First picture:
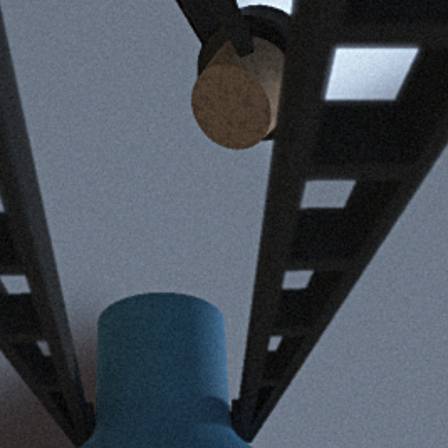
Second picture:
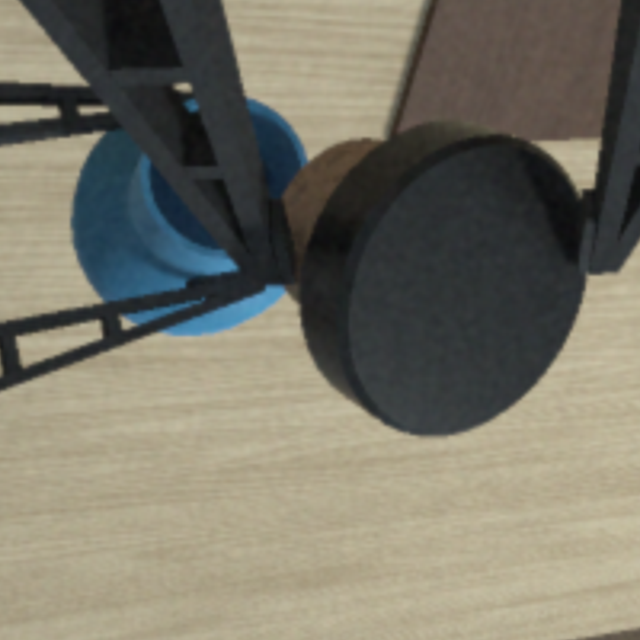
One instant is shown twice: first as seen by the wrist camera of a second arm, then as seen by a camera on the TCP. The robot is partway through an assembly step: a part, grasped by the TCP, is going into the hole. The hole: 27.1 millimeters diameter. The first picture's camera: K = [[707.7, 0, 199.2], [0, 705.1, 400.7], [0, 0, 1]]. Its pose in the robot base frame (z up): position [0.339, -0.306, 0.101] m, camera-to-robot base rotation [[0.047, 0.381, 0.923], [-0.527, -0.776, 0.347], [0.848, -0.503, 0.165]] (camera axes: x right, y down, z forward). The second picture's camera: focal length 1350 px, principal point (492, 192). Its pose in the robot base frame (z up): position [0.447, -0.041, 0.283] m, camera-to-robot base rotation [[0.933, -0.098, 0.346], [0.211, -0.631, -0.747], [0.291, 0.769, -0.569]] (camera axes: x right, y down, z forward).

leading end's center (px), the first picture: (230, 109)
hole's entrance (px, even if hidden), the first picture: (161, 325)
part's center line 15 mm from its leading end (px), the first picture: (250, 85)
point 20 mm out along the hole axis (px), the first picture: (159, 254)
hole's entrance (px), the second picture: (227, 175)
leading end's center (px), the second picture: (353, 228)
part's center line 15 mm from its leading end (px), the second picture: (420, 262)
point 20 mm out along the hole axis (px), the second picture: (244, 153)
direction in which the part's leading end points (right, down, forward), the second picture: [-0.61, -0.25, 0.75]
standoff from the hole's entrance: 69 mm
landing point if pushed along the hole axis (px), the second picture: (263, 284)
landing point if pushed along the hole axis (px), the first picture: (246, 328)

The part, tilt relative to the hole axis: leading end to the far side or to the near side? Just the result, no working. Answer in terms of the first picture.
near side

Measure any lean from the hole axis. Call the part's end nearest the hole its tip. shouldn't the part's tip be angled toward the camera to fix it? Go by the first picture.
no

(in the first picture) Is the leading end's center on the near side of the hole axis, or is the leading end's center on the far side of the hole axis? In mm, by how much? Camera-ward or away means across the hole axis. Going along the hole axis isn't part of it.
4 mm to the far side
